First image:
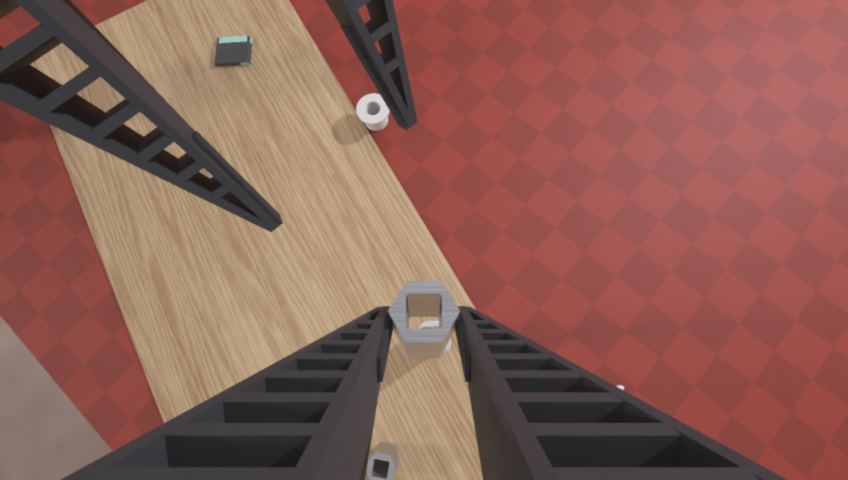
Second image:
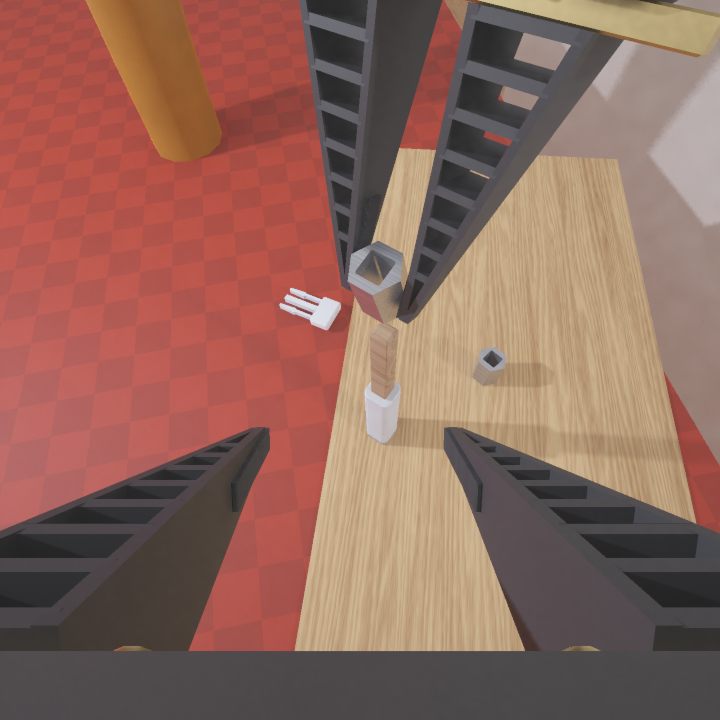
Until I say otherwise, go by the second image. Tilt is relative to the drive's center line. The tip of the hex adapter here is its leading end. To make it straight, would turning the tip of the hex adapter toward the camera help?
Yes
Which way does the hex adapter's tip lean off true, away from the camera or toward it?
Away
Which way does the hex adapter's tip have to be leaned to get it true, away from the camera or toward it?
Toward
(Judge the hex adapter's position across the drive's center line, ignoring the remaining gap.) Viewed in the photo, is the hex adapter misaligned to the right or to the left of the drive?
Right
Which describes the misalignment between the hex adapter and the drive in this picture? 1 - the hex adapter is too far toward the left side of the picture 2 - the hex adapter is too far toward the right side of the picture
2
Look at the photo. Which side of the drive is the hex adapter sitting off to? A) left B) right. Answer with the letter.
B
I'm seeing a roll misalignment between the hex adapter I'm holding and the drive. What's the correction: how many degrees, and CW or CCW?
2.5° CCW
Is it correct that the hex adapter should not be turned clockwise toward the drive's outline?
Yes
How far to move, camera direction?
4 mm away from the camera.
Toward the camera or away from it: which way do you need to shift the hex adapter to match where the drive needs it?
Away
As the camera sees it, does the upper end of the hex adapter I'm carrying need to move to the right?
Yes
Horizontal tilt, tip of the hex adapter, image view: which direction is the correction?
Left
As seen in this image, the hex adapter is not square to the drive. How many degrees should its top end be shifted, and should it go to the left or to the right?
9.4 degrees, to the right
